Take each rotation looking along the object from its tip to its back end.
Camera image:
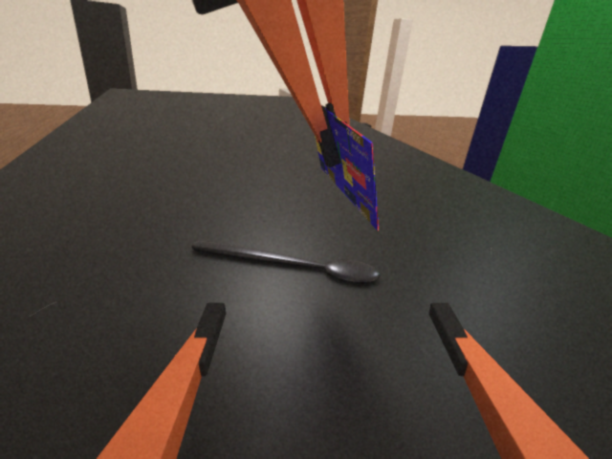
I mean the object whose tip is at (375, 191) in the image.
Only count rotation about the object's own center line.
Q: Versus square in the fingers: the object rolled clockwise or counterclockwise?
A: Clockwise
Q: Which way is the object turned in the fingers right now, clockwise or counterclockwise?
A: Clockwise
